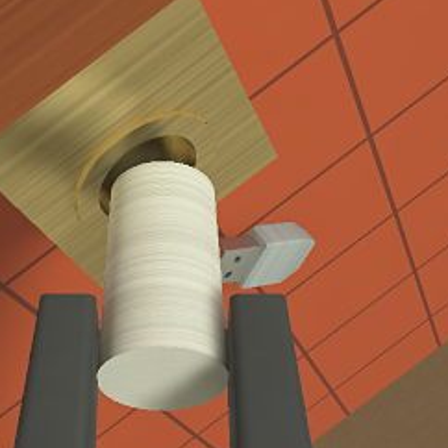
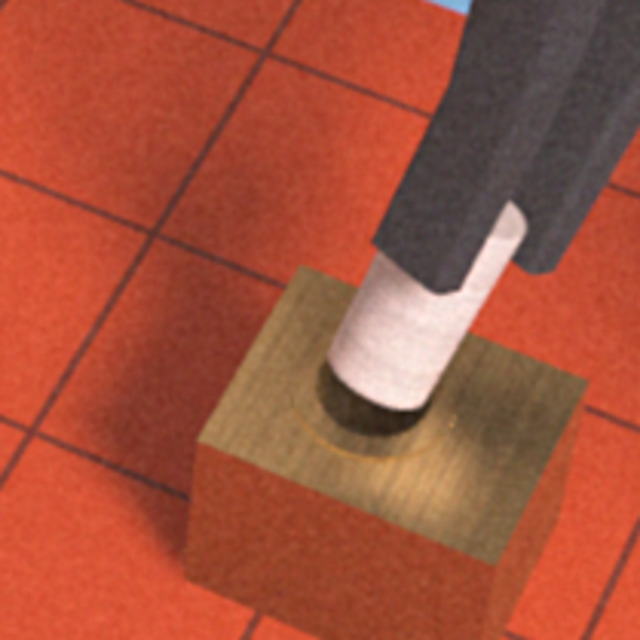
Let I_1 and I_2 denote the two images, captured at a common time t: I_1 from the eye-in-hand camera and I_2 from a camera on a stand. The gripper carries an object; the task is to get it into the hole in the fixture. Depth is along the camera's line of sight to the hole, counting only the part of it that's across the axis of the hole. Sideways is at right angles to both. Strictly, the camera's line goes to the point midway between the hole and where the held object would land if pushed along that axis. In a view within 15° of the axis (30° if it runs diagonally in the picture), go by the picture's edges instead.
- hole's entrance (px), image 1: [148, 178]
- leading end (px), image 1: [162, 195]
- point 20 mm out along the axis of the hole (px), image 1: [220, 274]
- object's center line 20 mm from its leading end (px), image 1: [162, 312]
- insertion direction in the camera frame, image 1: [-0.50, -0.68, 0.54]
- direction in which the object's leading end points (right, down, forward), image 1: [0.00, -0.79, 0.61]
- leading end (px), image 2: [376, 374]
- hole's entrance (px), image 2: [374, 390]
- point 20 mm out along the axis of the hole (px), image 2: [387, 303]
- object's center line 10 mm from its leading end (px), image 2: [407, 318]
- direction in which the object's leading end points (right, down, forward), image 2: [-0.38, 0.84, 0.38]
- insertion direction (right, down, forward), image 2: [-0.01, 0.70, 0.71]
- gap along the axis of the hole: 4 mm
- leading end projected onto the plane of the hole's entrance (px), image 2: [374, 391]
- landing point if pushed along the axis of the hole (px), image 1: [149, 177]
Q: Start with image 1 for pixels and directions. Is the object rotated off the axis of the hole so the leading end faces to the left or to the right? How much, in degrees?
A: right, 28.0°
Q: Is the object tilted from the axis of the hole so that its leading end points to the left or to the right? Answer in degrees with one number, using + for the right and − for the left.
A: 28.0
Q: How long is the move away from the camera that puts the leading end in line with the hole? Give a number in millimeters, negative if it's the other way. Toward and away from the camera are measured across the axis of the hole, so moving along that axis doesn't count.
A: 0
